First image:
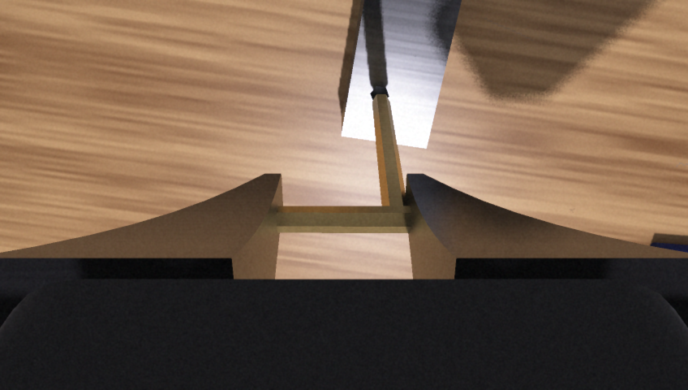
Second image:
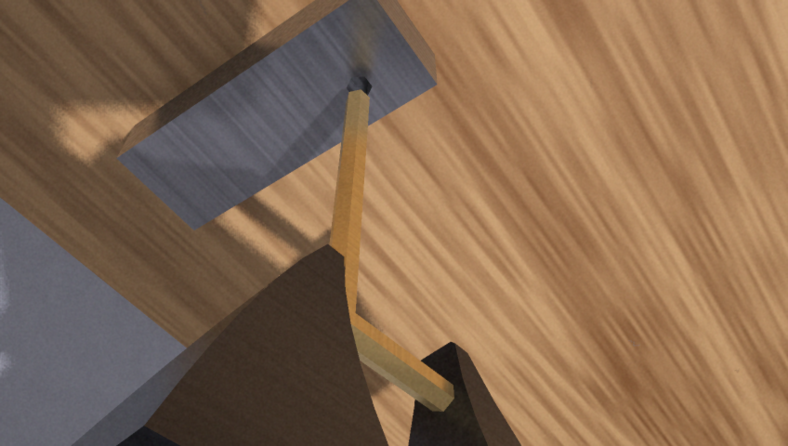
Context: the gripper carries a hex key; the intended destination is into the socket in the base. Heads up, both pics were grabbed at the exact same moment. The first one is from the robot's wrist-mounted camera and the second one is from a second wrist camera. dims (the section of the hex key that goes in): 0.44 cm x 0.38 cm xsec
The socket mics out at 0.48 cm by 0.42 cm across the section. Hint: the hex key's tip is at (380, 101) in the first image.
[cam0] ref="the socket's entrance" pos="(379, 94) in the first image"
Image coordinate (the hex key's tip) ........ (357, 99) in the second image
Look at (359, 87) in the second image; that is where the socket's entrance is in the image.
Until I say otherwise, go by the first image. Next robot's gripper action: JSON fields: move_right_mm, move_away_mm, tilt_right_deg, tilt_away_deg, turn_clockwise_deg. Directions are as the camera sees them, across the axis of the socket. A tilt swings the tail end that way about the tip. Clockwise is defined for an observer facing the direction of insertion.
{"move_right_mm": -0.1, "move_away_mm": 0.0, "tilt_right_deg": 0, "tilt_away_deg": 0, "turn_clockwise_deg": 9}
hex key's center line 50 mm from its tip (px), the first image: (394, 204)
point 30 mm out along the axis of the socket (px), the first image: (386, 145)
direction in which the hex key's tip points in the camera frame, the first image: [0.00, -0.47, 0.88]
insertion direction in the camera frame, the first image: [0.00, -0.48, 0.88]
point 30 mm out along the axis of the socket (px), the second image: (351, 180)
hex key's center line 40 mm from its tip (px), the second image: (344, 242)
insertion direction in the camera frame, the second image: [0.00, -0.61, 0.79]
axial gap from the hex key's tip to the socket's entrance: 4.7 mm
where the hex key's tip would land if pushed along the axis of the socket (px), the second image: (358, 87)
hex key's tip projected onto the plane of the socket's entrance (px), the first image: (380, 94)
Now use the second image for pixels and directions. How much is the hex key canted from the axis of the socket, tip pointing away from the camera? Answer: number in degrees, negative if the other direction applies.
0
